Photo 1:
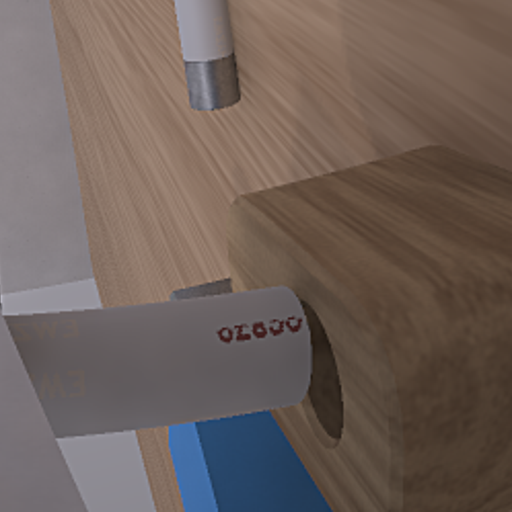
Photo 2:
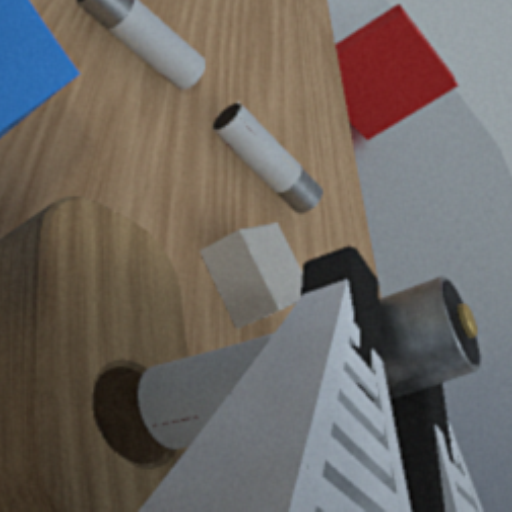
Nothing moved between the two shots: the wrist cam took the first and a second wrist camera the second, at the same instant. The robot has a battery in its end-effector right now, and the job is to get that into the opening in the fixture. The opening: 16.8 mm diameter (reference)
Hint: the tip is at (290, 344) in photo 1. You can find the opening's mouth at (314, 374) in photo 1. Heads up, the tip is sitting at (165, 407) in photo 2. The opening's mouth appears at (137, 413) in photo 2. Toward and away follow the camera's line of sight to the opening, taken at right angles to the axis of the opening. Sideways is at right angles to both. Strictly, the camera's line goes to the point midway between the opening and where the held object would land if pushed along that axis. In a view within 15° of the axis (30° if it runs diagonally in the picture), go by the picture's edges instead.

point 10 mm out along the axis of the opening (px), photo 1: (232, 396)
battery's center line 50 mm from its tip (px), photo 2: (462, 322)
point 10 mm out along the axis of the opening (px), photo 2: (181, 398)
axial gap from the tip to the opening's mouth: 2.3 mm
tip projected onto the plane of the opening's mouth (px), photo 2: (156, 410)
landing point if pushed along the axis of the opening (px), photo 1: (308, 339)
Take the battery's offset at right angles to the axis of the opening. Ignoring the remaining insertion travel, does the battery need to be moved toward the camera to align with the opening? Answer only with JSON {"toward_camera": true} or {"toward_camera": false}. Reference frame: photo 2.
{"toward_camera": true}
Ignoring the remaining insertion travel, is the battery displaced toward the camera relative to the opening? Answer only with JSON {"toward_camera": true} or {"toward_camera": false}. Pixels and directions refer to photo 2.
{"toward_camera": false}
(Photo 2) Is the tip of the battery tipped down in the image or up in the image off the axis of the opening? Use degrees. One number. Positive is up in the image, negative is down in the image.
+6
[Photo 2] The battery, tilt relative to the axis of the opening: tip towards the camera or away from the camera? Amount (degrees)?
towards, 6°
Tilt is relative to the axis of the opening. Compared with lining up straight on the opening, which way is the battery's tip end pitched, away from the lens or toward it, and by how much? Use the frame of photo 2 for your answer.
Toward the lens, 6°
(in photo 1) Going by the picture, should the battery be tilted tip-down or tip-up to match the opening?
tip-up
